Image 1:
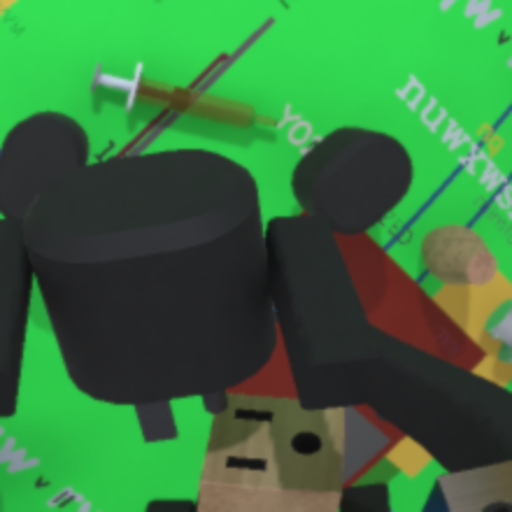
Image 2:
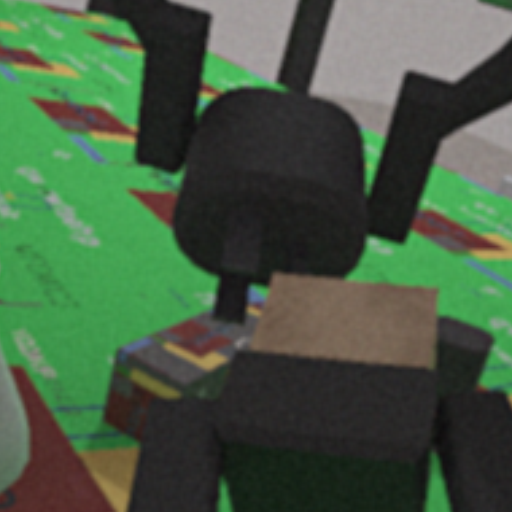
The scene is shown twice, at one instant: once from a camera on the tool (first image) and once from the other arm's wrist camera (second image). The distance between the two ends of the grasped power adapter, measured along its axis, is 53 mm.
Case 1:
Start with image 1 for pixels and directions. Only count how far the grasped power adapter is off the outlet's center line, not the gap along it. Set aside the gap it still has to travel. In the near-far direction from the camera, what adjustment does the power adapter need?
Move it nearer the camera.
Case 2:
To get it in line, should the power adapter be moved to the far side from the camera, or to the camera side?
To the camera side, 2 mm.
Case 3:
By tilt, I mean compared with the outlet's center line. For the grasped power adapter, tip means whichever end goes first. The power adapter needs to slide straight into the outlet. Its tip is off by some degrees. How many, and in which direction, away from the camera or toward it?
2 degrees, toward the camera.
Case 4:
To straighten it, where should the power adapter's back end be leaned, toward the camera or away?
It should be leaned toward the camera.
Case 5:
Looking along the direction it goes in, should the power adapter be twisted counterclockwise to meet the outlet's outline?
No.
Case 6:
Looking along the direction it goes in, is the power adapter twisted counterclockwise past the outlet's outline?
Yes.
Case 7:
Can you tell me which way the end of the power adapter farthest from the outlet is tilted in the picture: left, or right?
Left
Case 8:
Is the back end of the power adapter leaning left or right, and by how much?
Left, 9°
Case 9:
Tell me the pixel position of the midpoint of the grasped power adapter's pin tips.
(186, 411)
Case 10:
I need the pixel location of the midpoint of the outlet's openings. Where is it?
(276, 440)
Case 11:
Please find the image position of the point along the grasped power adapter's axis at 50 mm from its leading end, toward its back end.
(139, 206)
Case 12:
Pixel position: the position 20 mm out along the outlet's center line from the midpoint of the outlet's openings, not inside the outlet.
(284, 376)
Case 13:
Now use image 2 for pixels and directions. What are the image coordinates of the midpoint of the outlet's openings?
(357, 330)
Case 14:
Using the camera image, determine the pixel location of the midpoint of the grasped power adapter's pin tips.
(261, 301)
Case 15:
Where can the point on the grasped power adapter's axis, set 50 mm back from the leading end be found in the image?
(278, 146)
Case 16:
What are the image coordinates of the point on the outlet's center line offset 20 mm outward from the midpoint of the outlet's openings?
(373, 253)
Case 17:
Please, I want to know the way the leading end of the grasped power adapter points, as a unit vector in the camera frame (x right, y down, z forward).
[-0.04, 0.49, -0.87]
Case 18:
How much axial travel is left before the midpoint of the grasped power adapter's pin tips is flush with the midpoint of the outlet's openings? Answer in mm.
6 mm
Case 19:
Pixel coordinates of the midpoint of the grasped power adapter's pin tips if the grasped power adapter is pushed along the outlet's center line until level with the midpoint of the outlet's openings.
(254, 323)
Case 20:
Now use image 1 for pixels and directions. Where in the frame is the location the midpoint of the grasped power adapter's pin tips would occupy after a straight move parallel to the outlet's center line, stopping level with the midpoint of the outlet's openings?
(186, 428)
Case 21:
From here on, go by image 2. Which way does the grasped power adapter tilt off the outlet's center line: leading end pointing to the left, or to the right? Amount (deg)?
Right, 9°
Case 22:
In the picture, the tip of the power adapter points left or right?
right
